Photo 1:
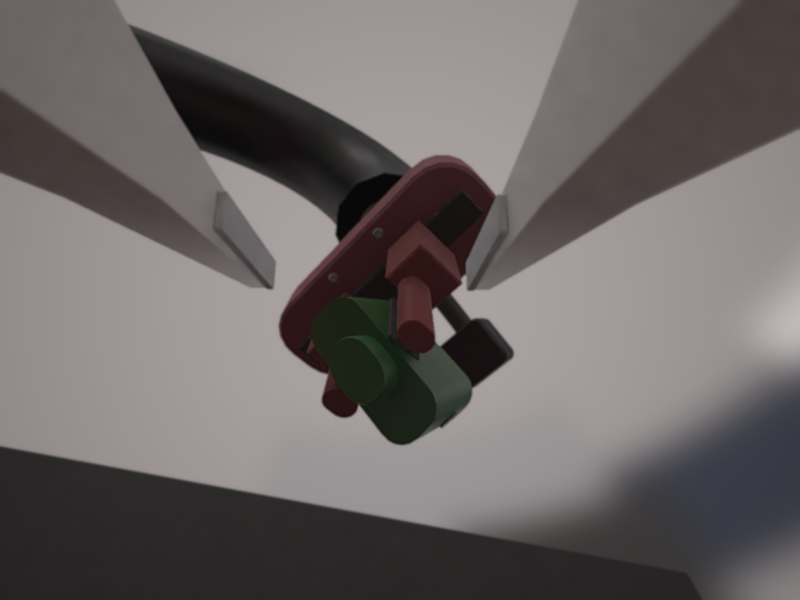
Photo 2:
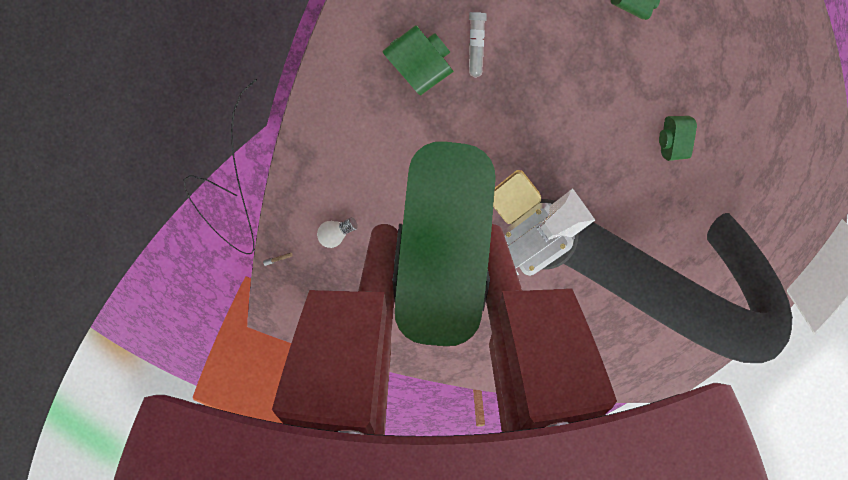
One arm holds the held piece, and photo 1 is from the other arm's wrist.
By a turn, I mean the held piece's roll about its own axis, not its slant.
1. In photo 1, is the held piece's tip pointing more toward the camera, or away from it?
Toward
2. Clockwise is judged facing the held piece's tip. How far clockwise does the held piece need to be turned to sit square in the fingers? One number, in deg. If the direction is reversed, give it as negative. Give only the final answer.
6
